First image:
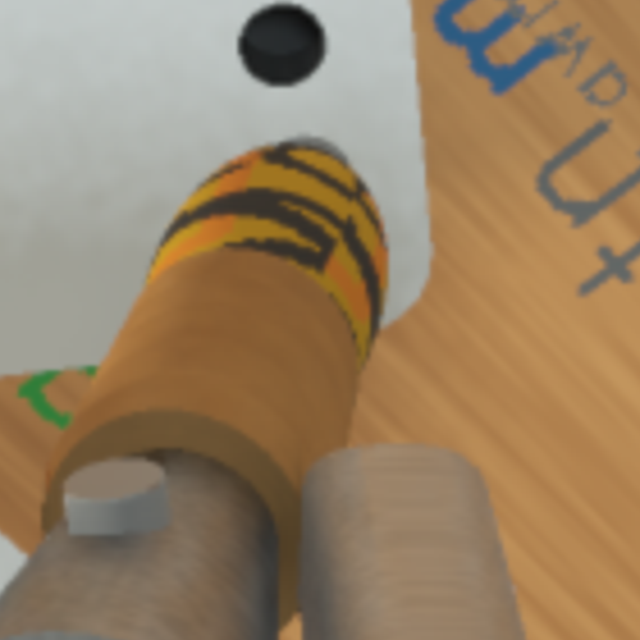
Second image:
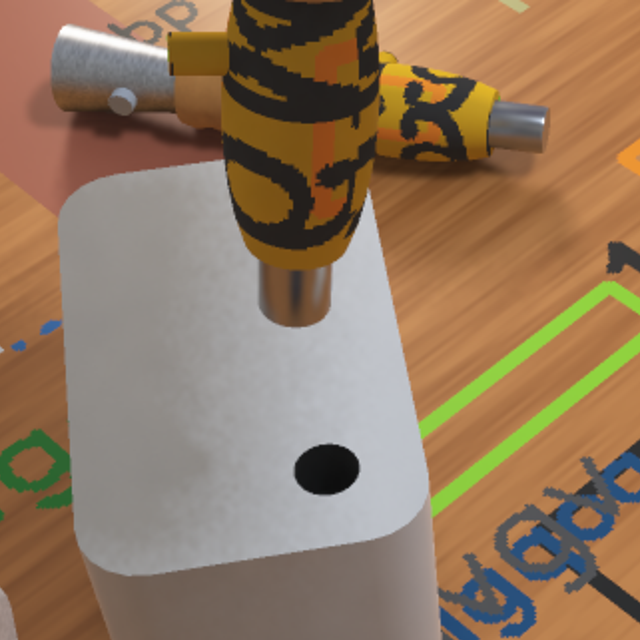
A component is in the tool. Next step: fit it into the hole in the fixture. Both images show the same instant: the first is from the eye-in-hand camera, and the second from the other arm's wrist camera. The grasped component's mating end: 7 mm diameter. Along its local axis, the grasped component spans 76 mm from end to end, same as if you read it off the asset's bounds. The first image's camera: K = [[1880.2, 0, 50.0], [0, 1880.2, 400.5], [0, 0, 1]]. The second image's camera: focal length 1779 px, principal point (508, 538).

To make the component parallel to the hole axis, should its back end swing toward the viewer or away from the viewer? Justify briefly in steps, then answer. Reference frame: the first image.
If it were straight, the component would be seen about 24° from end-on
It's seen about 17° from end-on
Its back end leans 24 - 17 = 7° toward the viewer, so its leading end points away from the viewer
Final answer: Away
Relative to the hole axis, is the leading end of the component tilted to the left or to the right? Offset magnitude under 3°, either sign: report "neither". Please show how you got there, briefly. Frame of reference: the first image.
Leading end at (305, 183)
50 mm back along its center line: (196, 484)
If it were straight, that would be at (332, 613)
The difference has a component of 127.6 px to the left
At about 21.82 px/mm, that's 127.6 / 21.82 = 5.8 mm
Its back end leans asin(5.8 / 50) = 7° that way, so its leading end points to the right
Final answer: Right
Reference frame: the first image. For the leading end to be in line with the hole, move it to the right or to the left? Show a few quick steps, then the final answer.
Leading end at (305, 183), hole at (282, 45)
Gap along the axis ≈ 26.8 mm
Pushed straight in, it lands at (297, 52)
Its miss has a component of 15.0 px to the right
Scale that way ≈ 12.36 px/mm
Offset = 15.0 / 12.36 = 1.2 mm
Final answer: Left
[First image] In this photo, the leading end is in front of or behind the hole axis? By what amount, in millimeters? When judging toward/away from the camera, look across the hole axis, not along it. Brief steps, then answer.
The first image: leading end at (305, 183), hole at (282, 45)
The second image: leading end at (294, 305), hole at (326, 469)
Let g be the gap along the axis, d the offset away from the first image's camera, and s the offset to the right in the first image
s ≈ 1.2 mm
In the first image it looks 9.5 mm out along the axis: 0.33 g + 0.94 d - 0.01 s = 9.5
In the second image it looks 16.1 mm out along the axis: 0.63 g + 0.04 d - 0.77 s = 16.1
Solving: g = 27.0 mm, d = 0.6 mm
Final answer: Behind, 0.6 mm
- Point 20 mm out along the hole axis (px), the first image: (286, 138)
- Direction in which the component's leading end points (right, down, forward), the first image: [0.22, -0.38, 0.90]
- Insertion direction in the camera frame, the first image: [0.09, -0.50, 0.86]
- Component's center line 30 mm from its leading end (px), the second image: (302, 27)
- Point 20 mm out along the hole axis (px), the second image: (307, 344)
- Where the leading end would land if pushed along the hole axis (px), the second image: (321, 478)
